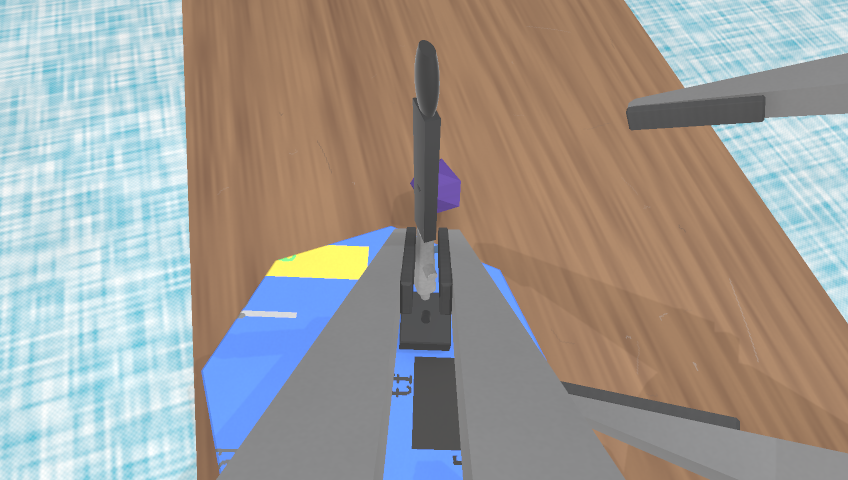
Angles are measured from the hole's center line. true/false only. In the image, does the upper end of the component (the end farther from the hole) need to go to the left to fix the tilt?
false
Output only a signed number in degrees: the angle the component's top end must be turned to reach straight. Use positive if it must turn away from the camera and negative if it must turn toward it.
-6
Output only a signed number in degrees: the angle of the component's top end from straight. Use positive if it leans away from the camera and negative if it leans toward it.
6
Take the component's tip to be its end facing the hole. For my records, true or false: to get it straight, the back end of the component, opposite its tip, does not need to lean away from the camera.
True
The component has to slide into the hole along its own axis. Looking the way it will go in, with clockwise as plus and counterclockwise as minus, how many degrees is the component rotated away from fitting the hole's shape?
-20°
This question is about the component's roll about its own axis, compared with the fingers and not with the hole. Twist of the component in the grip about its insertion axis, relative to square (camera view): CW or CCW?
CCW
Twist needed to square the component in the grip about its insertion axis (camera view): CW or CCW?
CW
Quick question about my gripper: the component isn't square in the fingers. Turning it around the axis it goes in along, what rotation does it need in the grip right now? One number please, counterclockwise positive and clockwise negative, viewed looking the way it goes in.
-20°
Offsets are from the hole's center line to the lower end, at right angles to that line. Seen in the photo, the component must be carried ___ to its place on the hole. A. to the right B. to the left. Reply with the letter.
A
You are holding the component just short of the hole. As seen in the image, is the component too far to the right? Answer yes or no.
No
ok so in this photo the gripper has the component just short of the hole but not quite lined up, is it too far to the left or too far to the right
too far to the left
